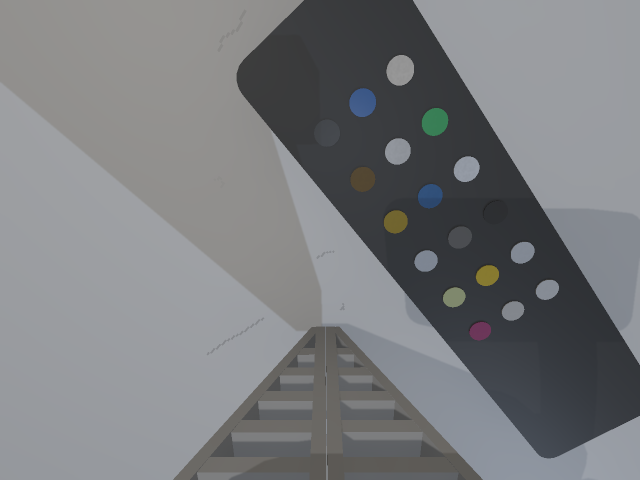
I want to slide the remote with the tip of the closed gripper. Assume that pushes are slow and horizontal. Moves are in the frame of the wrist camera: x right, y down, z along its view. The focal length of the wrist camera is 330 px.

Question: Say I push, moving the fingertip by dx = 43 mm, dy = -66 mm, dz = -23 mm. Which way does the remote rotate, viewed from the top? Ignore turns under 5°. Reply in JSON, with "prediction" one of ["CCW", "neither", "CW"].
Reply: {"prediction": "CW"}
